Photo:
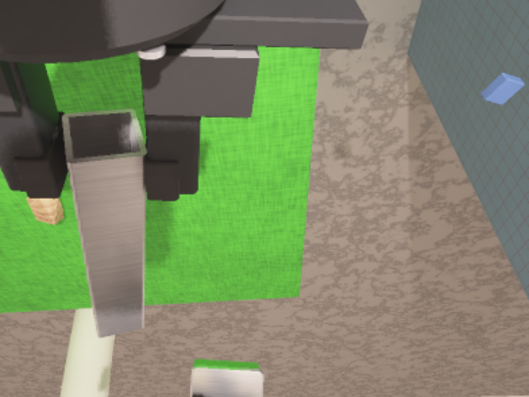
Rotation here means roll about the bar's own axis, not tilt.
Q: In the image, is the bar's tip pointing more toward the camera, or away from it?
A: away

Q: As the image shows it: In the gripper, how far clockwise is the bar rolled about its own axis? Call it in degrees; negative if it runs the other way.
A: -16

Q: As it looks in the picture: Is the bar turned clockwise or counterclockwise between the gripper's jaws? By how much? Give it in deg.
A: counterclockwise, 16°

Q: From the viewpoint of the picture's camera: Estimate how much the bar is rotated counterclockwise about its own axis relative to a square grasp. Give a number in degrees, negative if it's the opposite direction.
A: +16
